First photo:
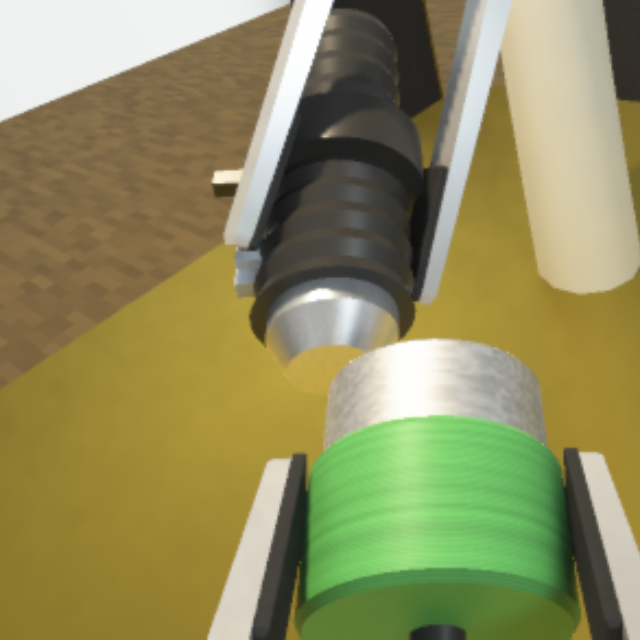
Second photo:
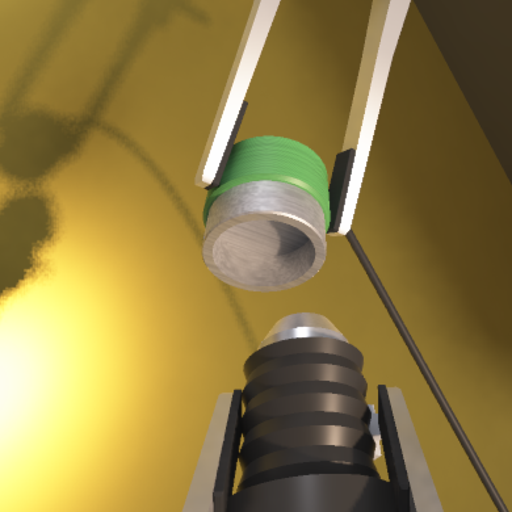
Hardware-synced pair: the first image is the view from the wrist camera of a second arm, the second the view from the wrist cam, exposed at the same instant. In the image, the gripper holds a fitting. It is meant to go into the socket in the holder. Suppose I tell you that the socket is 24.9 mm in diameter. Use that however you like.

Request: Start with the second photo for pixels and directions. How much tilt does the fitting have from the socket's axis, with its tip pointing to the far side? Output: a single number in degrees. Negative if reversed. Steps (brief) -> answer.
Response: Tip at (302, 328)
30 mm back along its center line: (309, 495)
If it were straight, that would be at (302, 493)
The difference has a component of 3.4 px to the far side
At about 2.1 px/mm, that's 3.4 / 2.1 = 1.6 mm
Its back end leans asin(1.6 / 30) = 3° that way, so its tip points to the near side
=> -3
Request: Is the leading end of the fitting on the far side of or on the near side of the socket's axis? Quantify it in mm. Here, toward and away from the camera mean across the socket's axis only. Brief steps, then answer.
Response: The second photo: tip at (302, 328), socket at (264, 255)
The first photo: tip at (331, 370), socket at (434, 394)
Let g be the gap along the axis, d the offset away from the second photo's camera, and s the offset to the right in the second photo
s ≈ 9.9 mm
In the second photo it looks 15.8 mm out along the axis: 0.81 g + 0.58 d - 0.03 s = 15.8
In the first photo it looks 3.4 mm out along the axis: 0.91 g - 0.37 d + 0.19 s = 3.4
Solving: g = 8.3 mm, d = 16.2 mm
=> Far side, 16.2 mm
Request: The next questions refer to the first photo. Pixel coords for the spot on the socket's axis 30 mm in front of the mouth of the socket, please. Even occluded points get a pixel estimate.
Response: (431, 205)
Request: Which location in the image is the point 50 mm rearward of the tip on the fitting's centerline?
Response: (339, 123)
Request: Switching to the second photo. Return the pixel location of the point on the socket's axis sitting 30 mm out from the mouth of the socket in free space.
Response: (253, 399)
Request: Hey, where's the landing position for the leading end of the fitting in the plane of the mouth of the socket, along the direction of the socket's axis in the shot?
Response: (302, 295)
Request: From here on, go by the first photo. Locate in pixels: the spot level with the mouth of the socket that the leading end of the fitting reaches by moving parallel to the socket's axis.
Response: (326, 430)
